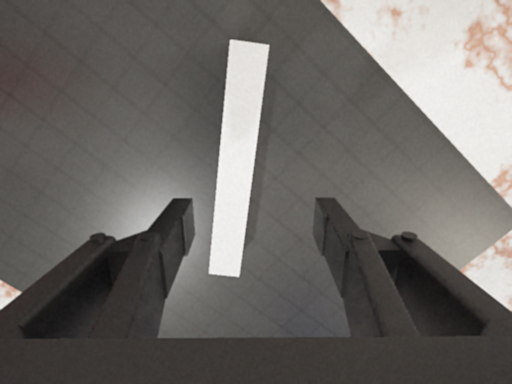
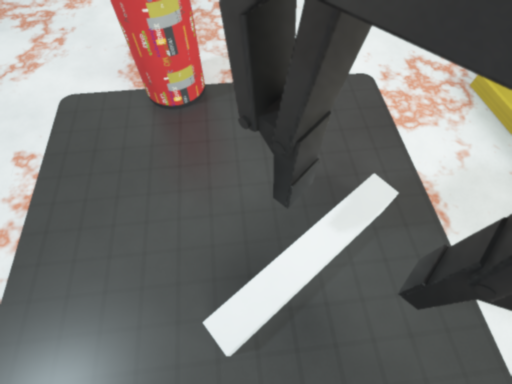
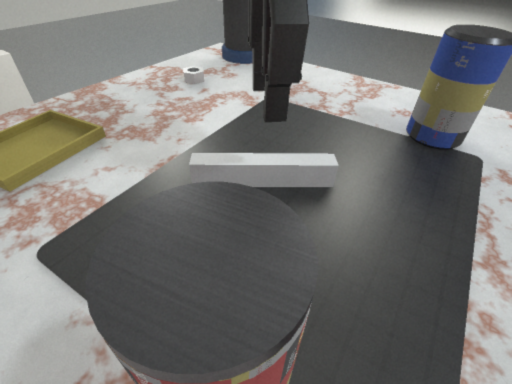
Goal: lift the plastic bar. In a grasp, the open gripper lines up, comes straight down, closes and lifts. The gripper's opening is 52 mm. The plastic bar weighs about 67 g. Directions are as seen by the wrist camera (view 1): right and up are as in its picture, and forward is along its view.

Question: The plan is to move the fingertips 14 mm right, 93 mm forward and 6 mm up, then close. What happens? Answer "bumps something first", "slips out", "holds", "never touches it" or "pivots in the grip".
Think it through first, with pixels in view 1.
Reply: Open fingertips: [237, 198] and [309, 198]
Their height above the table: -11 mm
Way in: a finger hits the plastic bar at [234, 233].
Answer: bumps something first

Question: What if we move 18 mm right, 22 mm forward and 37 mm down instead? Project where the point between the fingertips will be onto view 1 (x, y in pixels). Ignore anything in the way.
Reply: [289, 287]

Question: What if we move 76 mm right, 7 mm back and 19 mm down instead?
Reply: [436, 263]

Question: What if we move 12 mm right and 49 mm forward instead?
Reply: [275, 210]
